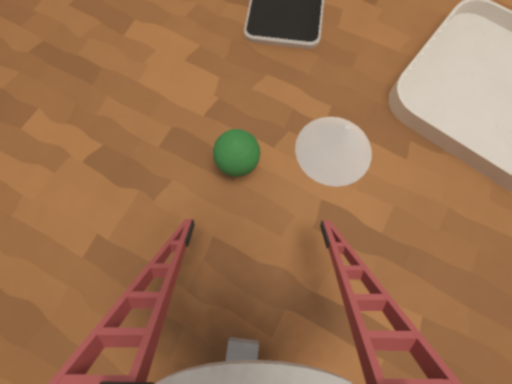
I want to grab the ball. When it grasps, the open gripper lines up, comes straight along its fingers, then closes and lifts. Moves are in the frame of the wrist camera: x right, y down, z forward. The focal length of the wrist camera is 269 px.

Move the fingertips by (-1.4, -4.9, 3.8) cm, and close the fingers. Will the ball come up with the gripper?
Yes.
